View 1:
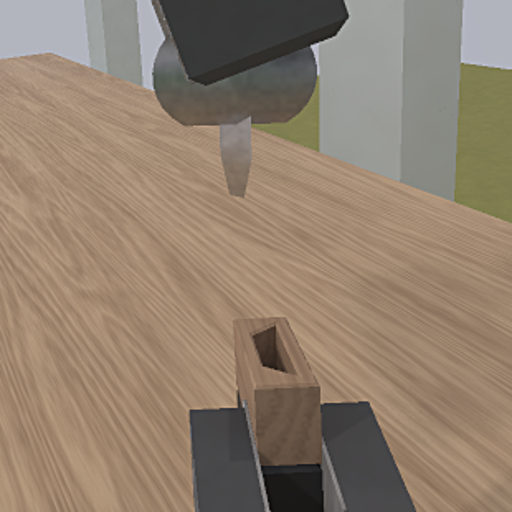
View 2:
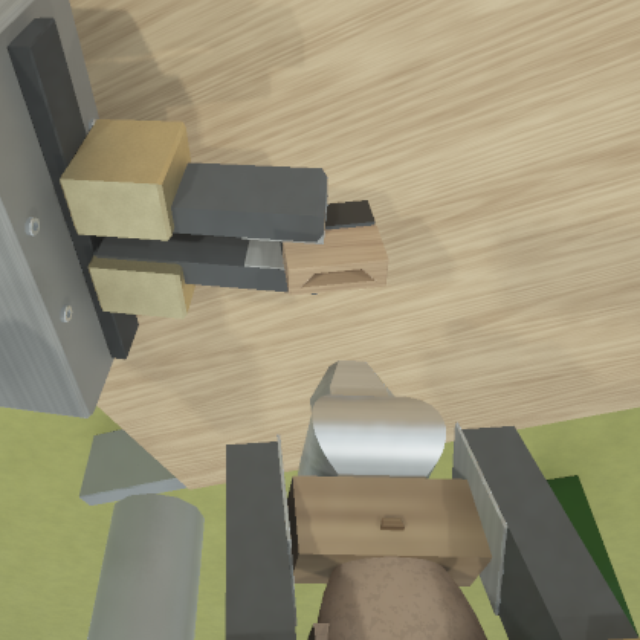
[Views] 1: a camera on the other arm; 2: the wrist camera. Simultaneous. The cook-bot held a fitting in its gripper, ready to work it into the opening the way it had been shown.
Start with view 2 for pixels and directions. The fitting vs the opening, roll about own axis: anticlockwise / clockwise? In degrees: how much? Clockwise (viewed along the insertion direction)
7 deg clockwise

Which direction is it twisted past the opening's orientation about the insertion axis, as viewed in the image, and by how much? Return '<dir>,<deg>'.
clockwise,7

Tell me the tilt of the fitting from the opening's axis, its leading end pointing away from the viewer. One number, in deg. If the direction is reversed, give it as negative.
0

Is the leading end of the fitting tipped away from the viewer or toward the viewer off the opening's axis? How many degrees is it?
0 deg

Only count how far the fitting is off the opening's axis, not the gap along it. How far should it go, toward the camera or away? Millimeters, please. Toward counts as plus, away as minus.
-5 mm

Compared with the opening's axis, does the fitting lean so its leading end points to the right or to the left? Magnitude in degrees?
3 deg right

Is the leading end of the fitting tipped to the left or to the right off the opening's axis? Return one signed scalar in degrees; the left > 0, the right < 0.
-3

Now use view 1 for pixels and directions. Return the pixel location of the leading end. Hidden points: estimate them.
(236, 189)

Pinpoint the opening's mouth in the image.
(271, 347)

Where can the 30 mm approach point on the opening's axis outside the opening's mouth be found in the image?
(264, 172)

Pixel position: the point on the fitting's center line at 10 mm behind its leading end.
(234, 127)

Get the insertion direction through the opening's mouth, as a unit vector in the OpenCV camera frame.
[0.07, 0.99, 0.14]

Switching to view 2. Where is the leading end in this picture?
(350, 363)

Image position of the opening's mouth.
(338, 279)

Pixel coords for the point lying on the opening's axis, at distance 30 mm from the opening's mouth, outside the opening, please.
(365, 383)

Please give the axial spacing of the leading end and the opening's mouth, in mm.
28

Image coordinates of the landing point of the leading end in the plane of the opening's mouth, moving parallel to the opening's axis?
(327, 266)

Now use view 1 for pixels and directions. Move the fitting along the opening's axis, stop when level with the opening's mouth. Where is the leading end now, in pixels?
(244, 356)
